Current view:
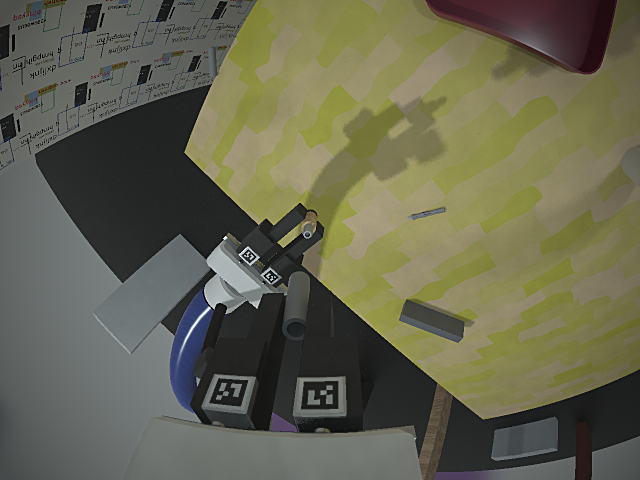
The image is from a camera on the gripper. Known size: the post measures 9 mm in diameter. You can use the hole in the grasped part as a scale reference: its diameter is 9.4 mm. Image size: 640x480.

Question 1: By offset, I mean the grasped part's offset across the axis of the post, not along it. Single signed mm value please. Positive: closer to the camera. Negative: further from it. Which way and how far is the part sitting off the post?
-4.8

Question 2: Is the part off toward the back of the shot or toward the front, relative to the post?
Toward the back

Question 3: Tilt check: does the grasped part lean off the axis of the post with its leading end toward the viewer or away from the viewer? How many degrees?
away, 5°

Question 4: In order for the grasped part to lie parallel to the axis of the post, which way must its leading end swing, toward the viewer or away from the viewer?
toward
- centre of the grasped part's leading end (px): (299, 280)
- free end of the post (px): (307, 234)
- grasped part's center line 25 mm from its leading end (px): (298, 300)
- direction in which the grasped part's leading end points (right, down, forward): [-0.06, -0.32, 0.94]
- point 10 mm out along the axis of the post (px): (306, 239)
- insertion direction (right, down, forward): [0.00, -0.39, 0.92]
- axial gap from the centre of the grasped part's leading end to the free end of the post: 68.7 mm
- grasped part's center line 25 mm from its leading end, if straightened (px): (296, 302)
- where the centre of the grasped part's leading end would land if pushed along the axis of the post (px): (306, 239)
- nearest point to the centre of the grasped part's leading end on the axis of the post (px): (301, 274)
